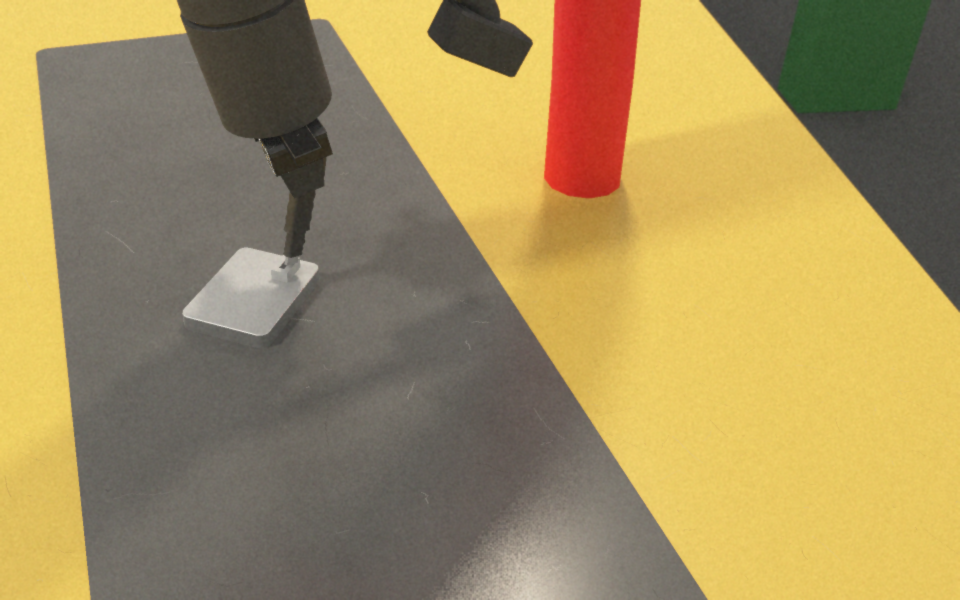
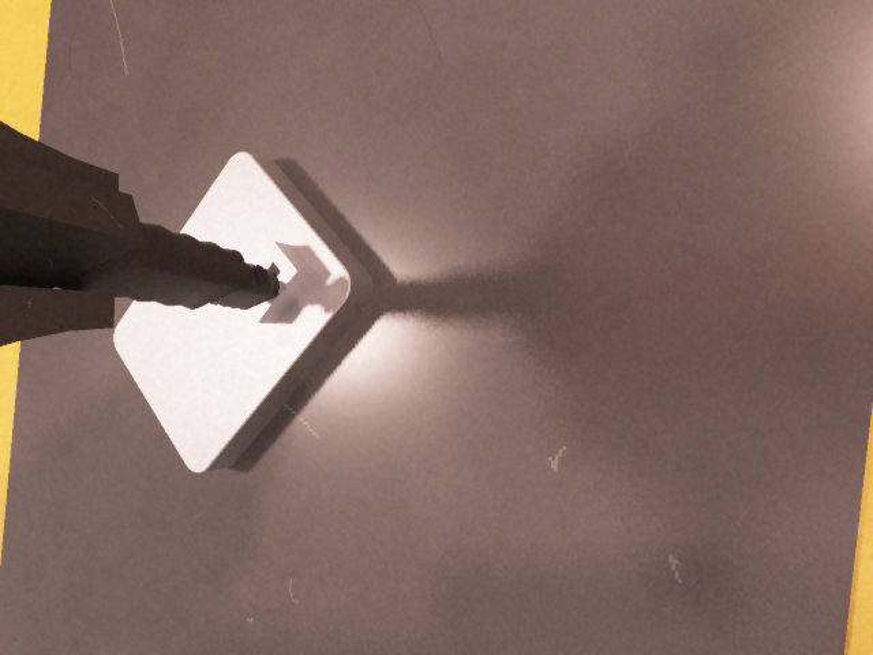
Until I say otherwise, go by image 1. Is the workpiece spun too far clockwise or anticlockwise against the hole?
clockwise

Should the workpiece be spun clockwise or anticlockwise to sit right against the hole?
anticlockwise

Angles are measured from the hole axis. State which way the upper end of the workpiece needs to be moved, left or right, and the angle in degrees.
Left, 12.2 degrees

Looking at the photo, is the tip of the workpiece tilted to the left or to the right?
To the left.

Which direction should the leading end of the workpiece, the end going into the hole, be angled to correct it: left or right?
right

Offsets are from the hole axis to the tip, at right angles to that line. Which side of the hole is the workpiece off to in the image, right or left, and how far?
Right, 3.3 mm

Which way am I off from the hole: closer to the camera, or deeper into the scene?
Closer to the camera.

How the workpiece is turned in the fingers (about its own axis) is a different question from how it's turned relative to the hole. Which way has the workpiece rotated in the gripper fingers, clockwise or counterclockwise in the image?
Counterclockwise

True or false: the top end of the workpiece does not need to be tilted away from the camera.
True

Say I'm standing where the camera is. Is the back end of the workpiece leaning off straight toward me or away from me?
Away
